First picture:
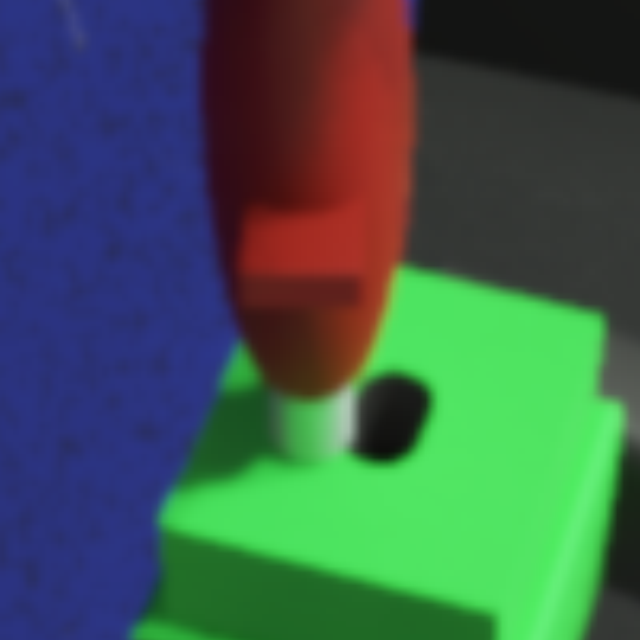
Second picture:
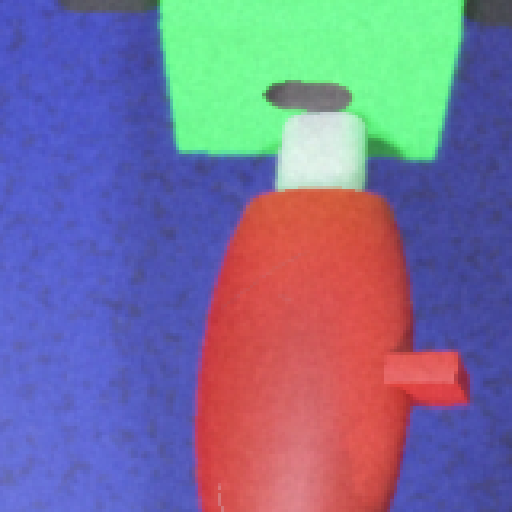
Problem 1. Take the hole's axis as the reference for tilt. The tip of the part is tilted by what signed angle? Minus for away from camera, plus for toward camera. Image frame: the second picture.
+2°
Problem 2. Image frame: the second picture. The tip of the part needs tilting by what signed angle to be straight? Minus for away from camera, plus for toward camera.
-2°
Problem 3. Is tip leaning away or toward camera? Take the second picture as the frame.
toward
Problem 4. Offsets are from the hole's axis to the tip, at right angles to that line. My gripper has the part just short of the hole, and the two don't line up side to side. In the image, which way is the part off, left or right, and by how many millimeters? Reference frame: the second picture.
Right, 1 mm
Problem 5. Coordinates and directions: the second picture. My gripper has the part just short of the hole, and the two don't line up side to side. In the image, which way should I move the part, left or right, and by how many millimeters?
Left, 1 mm
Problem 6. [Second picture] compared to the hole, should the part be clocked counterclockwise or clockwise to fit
clockwise
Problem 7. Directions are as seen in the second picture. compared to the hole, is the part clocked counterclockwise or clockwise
counterclockwise
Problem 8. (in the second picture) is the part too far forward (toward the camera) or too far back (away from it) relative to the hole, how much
too far back, 4 mm
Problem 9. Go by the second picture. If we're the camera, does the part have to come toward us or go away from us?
toward us
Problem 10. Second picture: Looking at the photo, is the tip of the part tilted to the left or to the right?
To the right.
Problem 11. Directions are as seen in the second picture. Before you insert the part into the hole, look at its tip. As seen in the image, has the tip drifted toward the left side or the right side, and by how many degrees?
The right side, 3 degrees
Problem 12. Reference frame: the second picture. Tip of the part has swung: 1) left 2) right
2
